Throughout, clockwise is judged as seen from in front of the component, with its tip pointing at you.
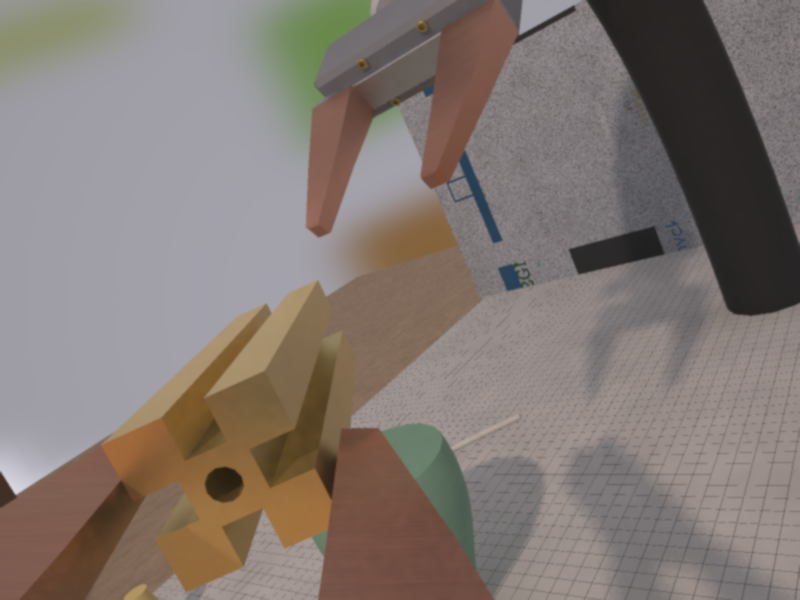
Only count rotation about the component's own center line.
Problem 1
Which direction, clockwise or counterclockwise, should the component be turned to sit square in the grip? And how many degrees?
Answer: Counterclockwise, 24°
